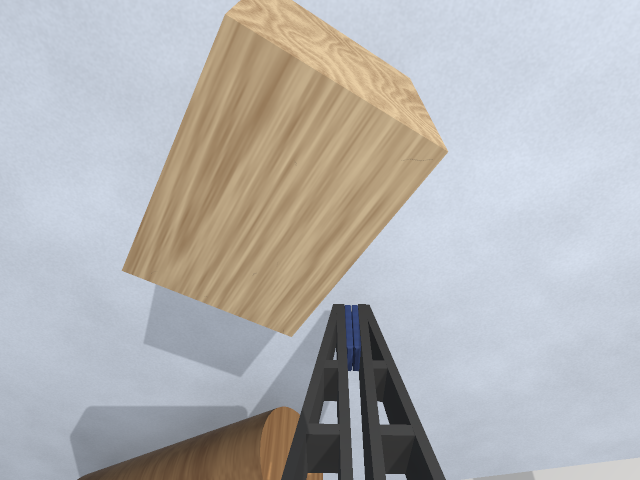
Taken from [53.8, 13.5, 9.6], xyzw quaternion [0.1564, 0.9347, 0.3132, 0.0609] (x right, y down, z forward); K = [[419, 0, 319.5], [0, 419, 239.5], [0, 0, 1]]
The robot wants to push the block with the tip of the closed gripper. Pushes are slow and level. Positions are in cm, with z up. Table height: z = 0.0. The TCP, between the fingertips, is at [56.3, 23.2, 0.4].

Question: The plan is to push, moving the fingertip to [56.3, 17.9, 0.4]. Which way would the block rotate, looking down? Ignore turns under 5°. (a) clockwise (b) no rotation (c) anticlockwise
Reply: a
